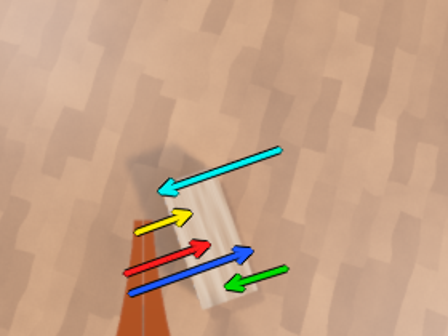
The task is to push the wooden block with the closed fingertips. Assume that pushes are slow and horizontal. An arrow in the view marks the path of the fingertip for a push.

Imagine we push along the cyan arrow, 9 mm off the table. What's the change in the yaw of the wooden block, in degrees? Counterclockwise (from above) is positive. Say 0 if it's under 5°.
52
